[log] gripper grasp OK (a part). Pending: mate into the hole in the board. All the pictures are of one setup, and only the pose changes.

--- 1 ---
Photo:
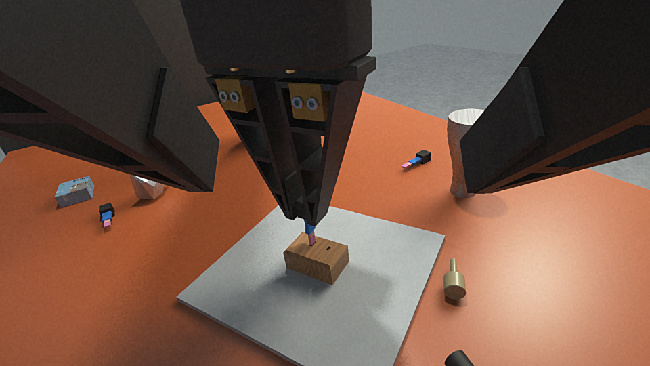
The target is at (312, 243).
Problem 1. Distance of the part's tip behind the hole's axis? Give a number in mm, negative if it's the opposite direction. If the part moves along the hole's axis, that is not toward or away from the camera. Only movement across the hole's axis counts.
0
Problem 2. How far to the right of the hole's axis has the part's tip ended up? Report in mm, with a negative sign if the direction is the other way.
0

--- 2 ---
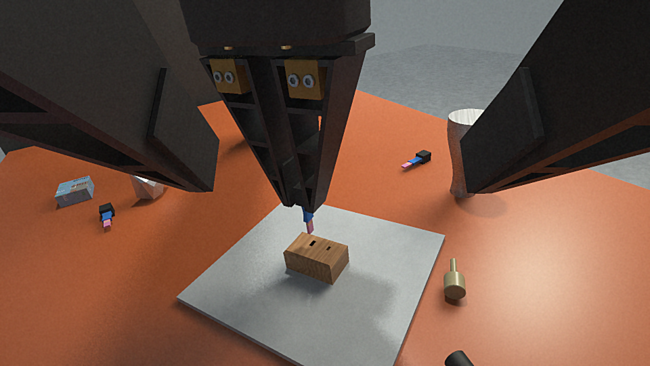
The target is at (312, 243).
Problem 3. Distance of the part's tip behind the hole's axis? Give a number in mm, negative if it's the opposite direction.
0
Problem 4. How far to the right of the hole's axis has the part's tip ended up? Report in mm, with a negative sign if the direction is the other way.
0

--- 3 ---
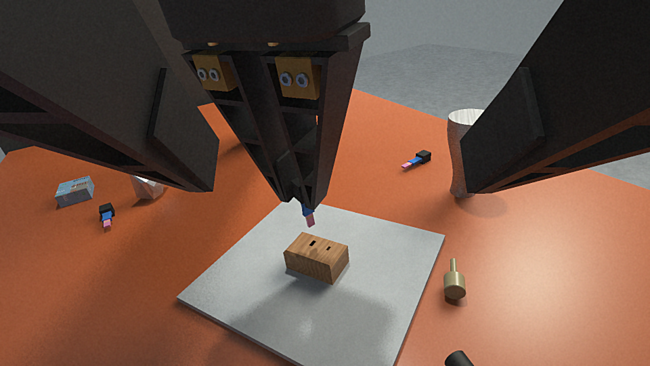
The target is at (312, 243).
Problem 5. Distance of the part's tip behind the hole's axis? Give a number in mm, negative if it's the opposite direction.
-1
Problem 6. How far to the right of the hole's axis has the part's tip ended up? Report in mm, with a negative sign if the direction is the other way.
+1

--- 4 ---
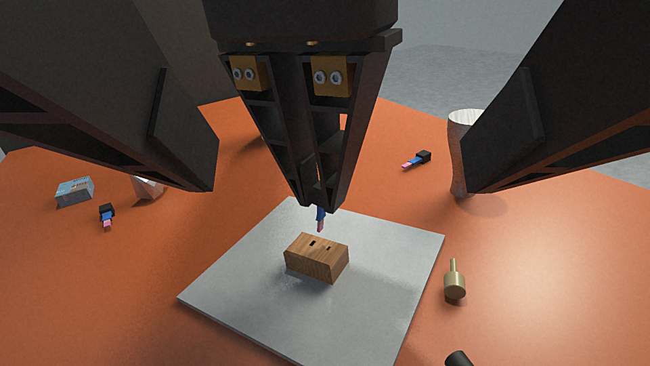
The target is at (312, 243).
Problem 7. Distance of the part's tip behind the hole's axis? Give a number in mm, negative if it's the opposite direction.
-1
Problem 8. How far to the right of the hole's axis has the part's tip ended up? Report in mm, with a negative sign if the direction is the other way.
+6
